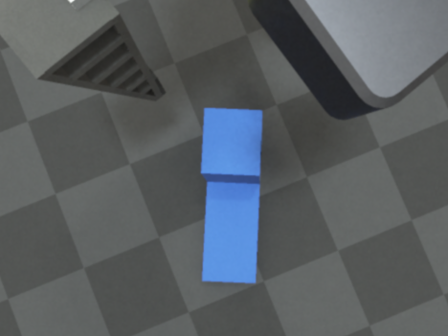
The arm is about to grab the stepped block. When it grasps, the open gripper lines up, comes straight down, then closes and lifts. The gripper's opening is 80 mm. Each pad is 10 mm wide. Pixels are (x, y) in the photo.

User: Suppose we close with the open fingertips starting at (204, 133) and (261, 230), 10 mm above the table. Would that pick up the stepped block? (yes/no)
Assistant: no
